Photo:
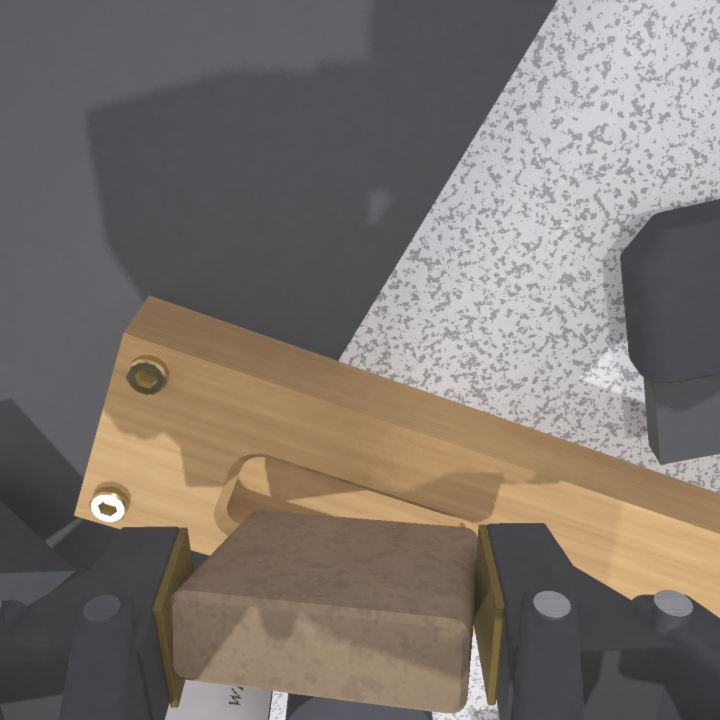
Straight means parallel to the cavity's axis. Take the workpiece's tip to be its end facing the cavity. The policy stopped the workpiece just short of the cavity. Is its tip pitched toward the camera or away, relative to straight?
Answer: Its tip is pitched away from the camera.

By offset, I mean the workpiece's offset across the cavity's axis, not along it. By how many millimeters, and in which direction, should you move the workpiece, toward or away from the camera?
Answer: 1.0 mm toward the camera

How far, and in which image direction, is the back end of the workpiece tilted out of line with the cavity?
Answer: 11° to the left

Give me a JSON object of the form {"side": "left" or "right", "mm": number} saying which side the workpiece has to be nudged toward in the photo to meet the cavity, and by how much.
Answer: {"side": "left", "mm": 2.3}

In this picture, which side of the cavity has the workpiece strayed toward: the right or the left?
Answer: It has strayed toward the right.

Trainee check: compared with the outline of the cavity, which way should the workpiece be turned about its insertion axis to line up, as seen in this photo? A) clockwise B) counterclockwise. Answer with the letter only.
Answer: A
